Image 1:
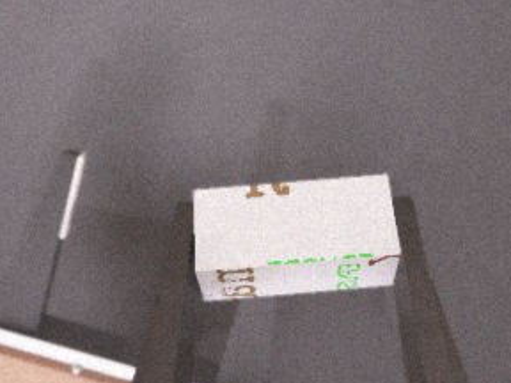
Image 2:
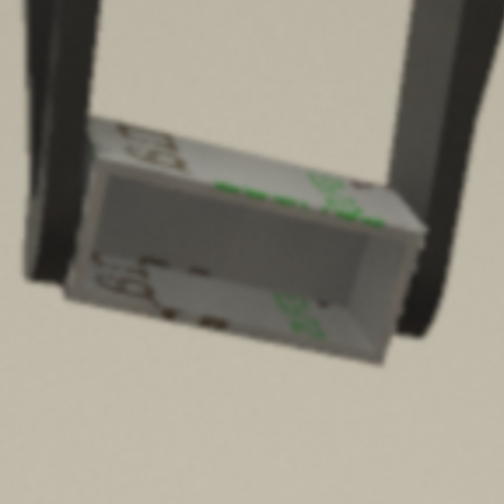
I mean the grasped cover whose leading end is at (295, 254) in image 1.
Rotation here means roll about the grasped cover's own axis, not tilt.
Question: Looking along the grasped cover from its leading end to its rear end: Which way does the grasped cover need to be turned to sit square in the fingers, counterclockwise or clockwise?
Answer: counterclockwise
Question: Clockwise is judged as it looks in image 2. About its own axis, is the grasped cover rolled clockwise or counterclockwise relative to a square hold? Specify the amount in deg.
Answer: clockwise, 3.6°
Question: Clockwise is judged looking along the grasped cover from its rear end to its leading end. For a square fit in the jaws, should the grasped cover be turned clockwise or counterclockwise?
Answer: clockwise
